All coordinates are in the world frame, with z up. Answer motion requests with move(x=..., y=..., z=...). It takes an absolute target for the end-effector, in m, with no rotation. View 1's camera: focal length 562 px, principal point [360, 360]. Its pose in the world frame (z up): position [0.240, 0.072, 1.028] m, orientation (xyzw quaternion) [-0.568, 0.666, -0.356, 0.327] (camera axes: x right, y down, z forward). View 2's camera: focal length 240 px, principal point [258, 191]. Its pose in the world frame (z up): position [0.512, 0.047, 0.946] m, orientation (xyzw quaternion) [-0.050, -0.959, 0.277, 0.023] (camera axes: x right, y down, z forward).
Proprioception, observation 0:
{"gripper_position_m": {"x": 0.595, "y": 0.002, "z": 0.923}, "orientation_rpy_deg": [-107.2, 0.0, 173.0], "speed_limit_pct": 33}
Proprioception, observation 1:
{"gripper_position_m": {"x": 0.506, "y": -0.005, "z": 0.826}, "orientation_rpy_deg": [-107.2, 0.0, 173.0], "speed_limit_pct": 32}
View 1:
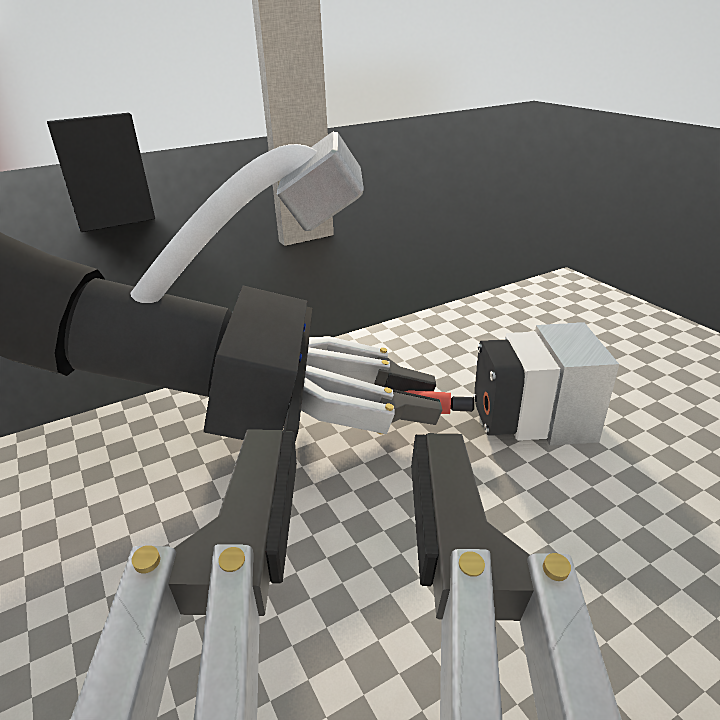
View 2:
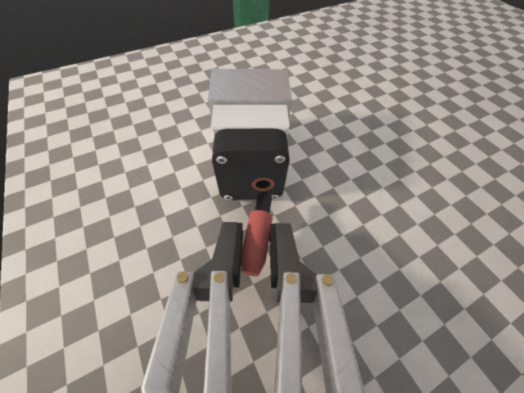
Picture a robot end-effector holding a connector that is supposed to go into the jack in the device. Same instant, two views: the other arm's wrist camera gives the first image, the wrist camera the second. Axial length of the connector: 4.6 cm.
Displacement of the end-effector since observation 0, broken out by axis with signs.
{"x": -0.089, "y": -0.007, "z": -0.097}
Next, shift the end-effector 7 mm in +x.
move(x=0.513, y=-0.005, z=0.826)
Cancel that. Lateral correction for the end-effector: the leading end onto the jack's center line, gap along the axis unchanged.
move(x=0.507, y=-0.005, z=0.826)
